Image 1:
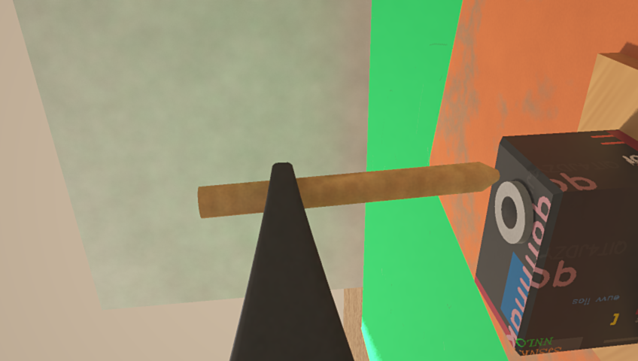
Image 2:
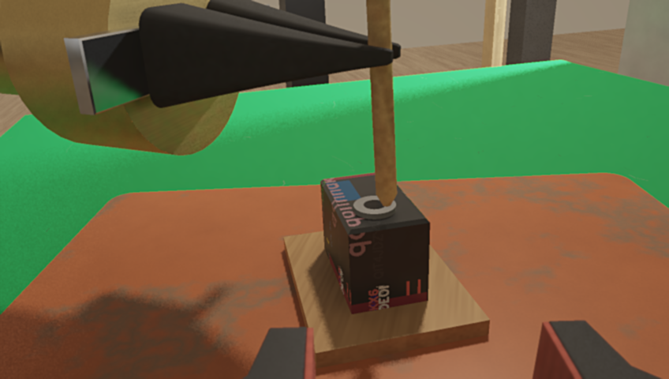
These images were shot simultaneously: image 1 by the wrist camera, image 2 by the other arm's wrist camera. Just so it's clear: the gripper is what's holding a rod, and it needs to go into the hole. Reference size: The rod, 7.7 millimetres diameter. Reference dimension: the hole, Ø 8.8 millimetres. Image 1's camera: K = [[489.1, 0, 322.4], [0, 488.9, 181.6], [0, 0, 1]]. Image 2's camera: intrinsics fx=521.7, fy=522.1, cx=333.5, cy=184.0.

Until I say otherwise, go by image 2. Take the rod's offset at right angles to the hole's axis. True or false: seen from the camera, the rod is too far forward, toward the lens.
True

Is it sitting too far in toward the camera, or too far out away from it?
Too far in toward the camera

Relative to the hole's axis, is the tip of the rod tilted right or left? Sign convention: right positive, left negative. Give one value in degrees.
+1.8

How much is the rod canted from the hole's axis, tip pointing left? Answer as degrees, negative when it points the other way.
-1.8

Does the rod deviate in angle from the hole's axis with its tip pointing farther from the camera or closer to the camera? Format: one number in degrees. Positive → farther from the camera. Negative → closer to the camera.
-0.1
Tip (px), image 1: (497, 175)
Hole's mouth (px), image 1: (508, 212)
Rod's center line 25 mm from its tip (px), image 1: (402, 183)
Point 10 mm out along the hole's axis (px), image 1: (472, 215)
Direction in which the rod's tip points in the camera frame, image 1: [0.99, -0.09, 0.12]
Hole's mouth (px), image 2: (374, 204)
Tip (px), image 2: (387, 205)
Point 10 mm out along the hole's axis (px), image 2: (374, 180)
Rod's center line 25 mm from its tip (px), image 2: (384, 140)
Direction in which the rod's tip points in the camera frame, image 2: [0.08, 0.92, 0.39]
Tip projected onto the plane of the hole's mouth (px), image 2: (387, 215)
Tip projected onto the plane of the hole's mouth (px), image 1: (513, 173)
